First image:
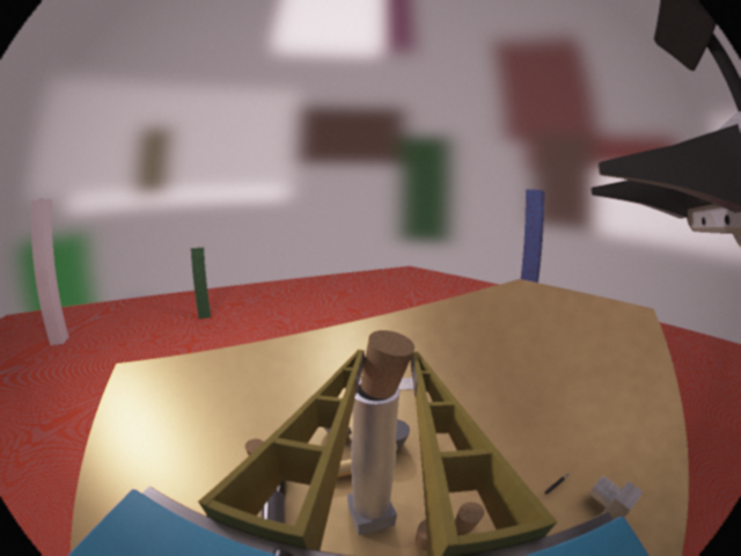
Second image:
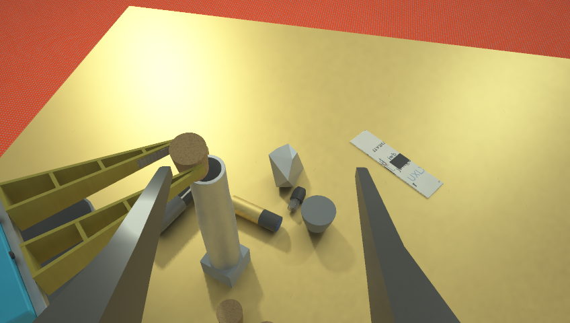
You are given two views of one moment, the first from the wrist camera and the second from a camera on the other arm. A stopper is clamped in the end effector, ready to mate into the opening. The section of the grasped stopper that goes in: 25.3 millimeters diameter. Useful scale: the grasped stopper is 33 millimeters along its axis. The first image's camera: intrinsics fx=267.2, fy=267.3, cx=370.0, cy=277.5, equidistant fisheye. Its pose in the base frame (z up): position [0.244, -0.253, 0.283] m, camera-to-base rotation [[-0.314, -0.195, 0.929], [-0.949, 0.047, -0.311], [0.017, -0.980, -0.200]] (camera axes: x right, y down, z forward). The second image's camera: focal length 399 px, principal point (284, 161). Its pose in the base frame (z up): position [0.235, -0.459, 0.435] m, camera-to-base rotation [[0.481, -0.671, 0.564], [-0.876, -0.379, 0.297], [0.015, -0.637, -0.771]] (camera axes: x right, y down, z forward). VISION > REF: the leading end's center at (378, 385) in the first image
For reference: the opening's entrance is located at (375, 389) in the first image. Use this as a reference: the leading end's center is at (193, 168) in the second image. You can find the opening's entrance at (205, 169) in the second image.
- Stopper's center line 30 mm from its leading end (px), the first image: (390, 346)
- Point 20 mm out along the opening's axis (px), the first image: (376, 364)
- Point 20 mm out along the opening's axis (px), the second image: (202, 153)
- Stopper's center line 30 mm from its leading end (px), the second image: (188, 150)
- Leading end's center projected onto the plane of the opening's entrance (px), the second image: (196, 176)
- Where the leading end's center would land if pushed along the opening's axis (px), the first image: (378, 399)
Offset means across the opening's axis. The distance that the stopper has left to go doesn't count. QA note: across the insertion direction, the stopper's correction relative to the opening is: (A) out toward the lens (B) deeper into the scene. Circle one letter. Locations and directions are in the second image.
B
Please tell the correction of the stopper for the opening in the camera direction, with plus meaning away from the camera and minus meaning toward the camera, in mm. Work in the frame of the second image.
+5.7 mm
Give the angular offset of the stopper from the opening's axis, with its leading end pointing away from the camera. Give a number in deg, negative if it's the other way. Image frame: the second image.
13
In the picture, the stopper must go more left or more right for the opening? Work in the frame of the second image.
More right
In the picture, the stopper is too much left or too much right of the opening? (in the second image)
Too much left
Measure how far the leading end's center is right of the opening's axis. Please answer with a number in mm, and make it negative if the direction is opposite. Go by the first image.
1.7
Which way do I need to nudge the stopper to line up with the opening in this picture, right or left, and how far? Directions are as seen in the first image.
Left, 1.7 mm
